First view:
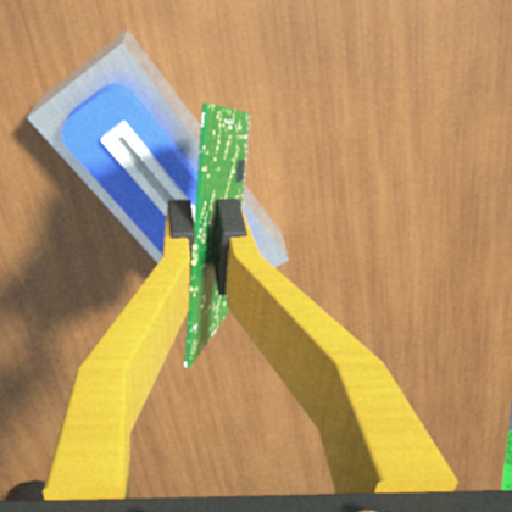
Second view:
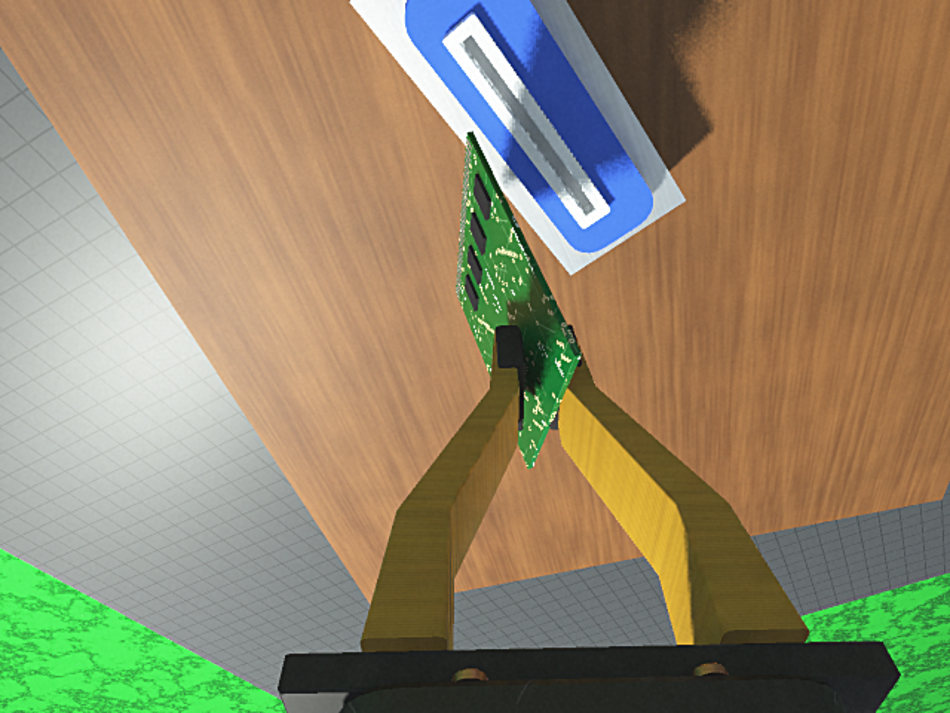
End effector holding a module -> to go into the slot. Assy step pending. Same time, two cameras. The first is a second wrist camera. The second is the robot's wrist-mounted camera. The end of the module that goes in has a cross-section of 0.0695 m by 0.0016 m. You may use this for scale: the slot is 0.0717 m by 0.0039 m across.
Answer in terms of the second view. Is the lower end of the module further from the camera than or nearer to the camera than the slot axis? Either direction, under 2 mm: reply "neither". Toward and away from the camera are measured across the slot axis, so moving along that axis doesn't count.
Further

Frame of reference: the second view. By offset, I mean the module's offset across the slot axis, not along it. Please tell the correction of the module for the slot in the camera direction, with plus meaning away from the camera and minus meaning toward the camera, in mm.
-8 mm

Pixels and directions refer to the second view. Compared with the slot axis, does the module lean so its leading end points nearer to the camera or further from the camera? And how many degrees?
Nearer, 25.0 degrees

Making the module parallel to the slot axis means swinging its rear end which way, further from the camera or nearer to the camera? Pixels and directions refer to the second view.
Nearer

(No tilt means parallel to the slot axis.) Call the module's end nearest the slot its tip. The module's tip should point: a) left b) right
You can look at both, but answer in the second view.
b

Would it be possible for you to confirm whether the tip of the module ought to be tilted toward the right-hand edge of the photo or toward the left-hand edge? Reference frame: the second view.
It ought to be tilted toward the right-hand edge.

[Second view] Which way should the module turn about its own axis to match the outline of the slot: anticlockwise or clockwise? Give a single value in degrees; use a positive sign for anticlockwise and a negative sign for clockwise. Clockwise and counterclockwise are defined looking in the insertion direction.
+36.8

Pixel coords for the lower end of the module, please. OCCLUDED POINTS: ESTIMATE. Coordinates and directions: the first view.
(240, 210)

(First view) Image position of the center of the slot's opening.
(171, 203)

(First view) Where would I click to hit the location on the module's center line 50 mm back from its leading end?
(210, 230)

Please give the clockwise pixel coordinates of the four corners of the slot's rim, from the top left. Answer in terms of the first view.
(114, 141), (121, 136), (223, 258), (215, 262)

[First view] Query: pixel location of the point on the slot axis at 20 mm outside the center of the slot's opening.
(170, 227)

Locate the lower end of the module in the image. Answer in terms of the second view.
(462, 223)

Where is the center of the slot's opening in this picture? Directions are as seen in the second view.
(534, 134)

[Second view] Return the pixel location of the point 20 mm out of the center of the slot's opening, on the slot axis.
(544, 159)

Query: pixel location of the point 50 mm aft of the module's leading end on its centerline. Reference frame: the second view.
(524, 365)

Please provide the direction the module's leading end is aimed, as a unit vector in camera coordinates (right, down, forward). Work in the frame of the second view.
[-0.34, -0.84, 0.43]

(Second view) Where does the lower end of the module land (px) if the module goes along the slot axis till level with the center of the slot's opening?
(457, 178)

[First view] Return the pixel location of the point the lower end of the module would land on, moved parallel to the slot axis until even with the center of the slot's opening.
(233, 173)

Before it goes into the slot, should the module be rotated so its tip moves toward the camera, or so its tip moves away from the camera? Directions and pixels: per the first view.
It should be rotated so its tip moves toward the camera.

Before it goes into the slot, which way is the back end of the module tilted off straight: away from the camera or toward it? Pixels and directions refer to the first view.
The back end is tilted 23.4° toward the camera.
